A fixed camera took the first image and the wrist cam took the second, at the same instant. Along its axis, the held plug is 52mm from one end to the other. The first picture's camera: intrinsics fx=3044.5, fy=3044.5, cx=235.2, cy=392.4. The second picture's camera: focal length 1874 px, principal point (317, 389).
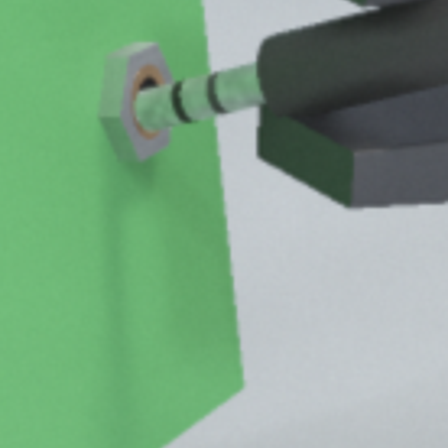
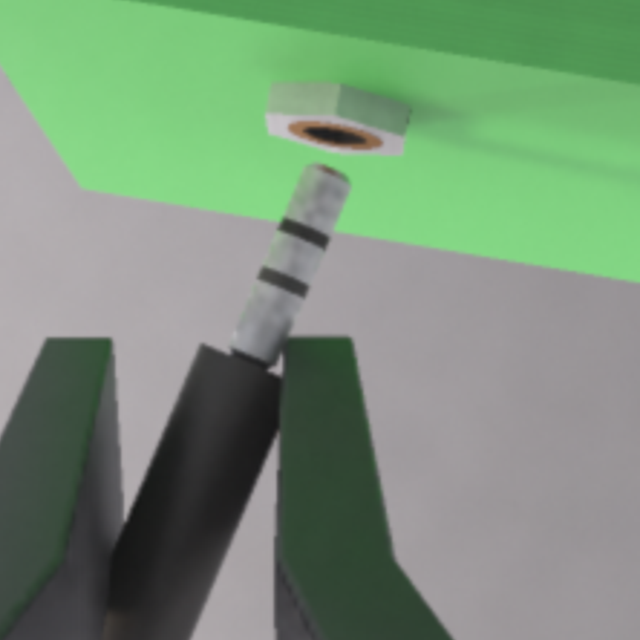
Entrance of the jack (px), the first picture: (149, 101)
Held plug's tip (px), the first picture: (143, 112)
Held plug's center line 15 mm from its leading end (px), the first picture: (292, 75)
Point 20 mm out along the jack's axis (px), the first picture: (366, 102)
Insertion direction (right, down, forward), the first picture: [-0.89, -0.05, 0.45]
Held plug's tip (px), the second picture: (330, 169)
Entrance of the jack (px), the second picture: (335, 135)
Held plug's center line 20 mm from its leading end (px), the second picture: (214, 446)
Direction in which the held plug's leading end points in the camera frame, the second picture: [0.39, -0.92, 0.01]
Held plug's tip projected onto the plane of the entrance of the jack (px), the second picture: (334, 148)
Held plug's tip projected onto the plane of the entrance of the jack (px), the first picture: (127, 112)

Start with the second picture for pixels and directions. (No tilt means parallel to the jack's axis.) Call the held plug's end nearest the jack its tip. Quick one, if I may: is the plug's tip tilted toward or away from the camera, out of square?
Toward

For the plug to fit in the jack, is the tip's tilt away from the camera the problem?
No

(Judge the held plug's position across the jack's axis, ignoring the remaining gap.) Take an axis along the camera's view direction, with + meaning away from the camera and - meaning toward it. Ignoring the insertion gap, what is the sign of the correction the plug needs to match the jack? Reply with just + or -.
-

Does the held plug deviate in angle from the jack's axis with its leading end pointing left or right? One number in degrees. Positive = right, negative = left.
12.9

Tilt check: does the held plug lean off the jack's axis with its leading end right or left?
Right
